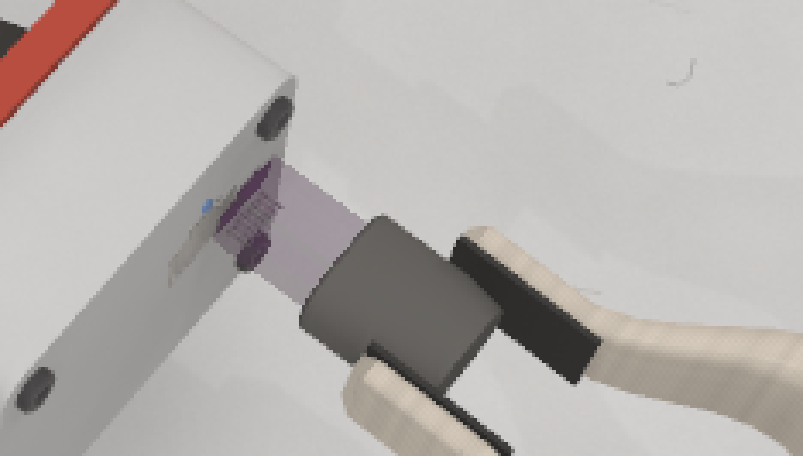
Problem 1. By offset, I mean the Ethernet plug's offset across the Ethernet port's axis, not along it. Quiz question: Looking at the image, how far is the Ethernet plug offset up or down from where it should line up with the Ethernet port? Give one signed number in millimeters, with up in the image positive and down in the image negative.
+6.9 mm
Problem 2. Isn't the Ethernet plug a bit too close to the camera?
No
